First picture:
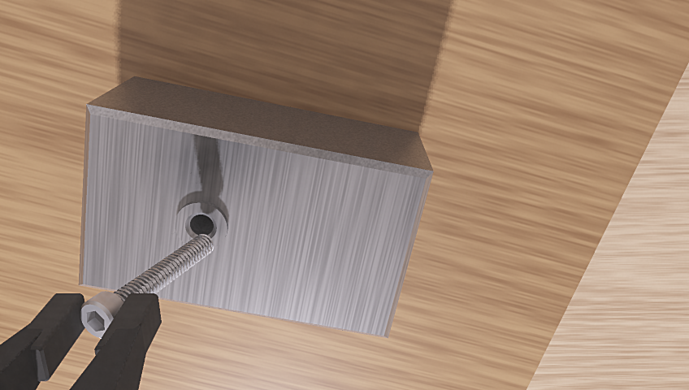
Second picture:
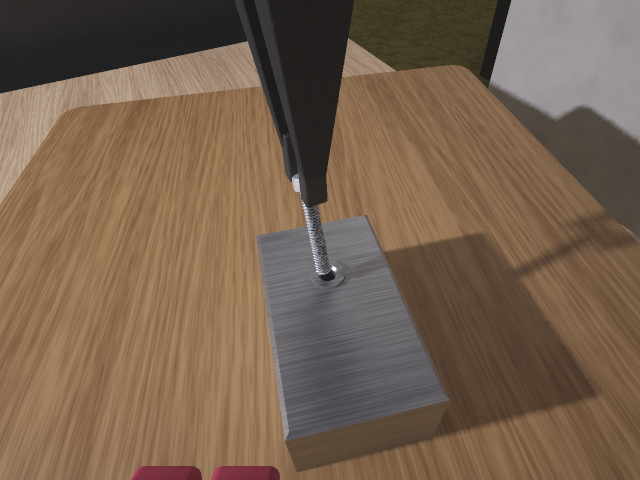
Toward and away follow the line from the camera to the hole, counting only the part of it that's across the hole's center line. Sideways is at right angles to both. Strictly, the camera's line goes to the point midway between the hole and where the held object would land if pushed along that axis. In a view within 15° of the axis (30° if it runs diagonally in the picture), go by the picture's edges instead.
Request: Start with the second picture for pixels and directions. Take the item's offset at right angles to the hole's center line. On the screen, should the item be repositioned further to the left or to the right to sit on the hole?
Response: It should be repositioned further to the right.
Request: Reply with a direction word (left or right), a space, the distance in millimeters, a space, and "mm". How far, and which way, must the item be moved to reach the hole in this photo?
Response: right 1.7 mm
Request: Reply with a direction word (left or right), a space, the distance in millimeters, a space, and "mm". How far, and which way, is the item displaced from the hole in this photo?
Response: left 1.7 mm
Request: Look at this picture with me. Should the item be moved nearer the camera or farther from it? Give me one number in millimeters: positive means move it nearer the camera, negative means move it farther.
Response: -2.9 mm
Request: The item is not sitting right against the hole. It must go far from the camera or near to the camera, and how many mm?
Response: Far from the camera, by 2.9 mm.
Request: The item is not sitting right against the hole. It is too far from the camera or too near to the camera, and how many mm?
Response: Too near to the camera, by 2.9 mm.
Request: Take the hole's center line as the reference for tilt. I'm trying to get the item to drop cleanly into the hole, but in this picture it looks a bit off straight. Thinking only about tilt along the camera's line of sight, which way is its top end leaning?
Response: Away from the camera
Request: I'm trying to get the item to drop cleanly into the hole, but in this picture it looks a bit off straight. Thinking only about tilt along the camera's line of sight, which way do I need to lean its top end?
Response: Toward the camera
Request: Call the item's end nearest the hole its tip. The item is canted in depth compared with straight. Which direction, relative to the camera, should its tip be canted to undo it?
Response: Away from the camera
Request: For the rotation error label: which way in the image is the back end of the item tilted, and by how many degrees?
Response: Left, 6.4°
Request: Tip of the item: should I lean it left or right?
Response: Left.
